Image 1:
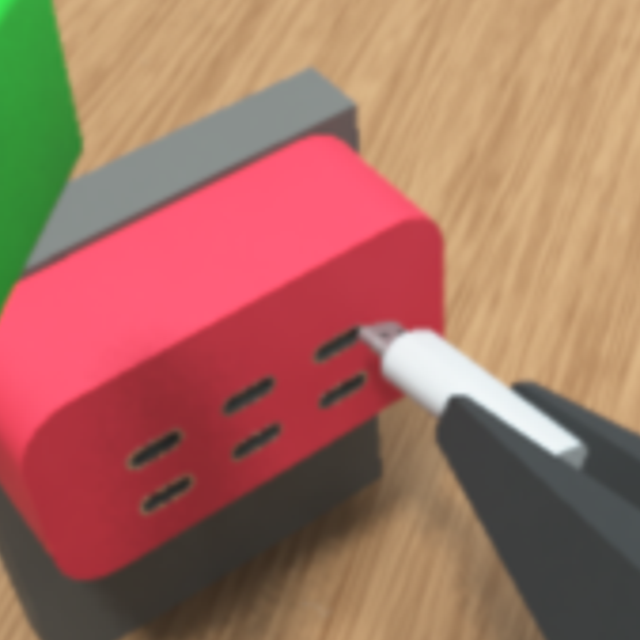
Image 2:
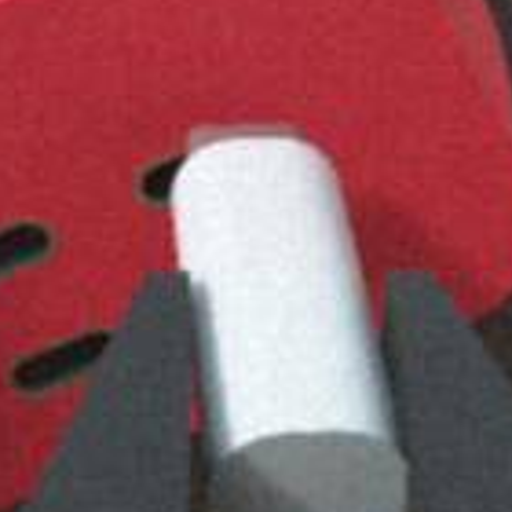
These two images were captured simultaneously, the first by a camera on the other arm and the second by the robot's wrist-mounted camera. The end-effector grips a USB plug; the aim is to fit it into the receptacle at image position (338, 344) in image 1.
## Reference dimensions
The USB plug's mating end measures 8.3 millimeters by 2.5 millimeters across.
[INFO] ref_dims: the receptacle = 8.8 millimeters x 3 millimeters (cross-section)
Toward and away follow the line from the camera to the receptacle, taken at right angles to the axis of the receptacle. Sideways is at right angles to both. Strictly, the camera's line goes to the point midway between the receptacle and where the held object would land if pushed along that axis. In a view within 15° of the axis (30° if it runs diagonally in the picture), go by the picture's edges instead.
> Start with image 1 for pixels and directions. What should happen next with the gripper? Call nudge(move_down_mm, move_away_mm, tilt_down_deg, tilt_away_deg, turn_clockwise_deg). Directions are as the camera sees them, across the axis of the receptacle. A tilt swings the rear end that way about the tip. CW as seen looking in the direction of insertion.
nudge(5.7, 0.0, 5, -1, -27)
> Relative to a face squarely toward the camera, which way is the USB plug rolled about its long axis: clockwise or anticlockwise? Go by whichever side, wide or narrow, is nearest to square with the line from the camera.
anticlockwise
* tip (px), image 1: (376, 329)
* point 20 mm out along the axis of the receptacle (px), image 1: (417, 421)
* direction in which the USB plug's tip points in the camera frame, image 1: [-0.73, -0.47, 0.49]
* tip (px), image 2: (245, 138)
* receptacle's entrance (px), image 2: (197, 168)
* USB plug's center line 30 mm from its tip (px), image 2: (291, 394)
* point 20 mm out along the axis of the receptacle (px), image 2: (197, 340)
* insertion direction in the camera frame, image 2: [0.00, -0.47, 0.88]
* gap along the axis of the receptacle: 0.32 cm
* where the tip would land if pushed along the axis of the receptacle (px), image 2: (244, 114)
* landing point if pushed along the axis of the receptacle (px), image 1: (363, 318)
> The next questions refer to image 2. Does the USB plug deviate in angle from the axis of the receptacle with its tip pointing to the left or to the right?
left
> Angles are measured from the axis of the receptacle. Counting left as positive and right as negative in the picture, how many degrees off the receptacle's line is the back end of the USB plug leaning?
-4°
